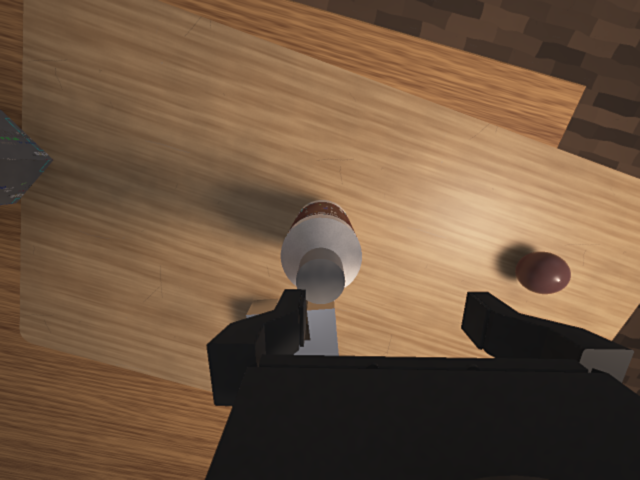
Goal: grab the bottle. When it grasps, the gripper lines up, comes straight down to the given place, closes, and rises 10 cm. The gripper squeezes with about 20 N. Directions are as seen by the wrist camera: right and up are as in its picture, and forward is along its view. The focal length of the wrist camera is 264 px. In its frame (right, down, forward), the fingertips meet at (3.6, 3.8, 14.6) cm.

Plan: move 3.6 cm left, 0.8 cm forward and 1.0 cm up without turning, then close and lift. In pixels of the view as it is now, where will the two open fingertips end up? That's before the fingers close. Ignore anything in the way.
(244, 287) and (393, 289)

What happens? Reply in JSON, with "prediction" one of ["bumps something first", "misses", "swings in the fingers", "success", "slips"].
{"prediction": "success"}

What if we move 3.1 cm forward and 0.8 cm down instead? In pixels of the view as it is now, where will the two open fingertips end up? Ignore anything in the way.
(308, 307) and (437, 309)

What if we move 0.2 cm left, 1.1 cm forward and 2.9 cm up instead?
(303, 255) and (449, 256)

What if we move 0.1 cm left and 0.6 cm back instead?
(303, 310) and (467, 313)

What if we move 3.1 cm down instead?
(306, 363) and (463, 366)
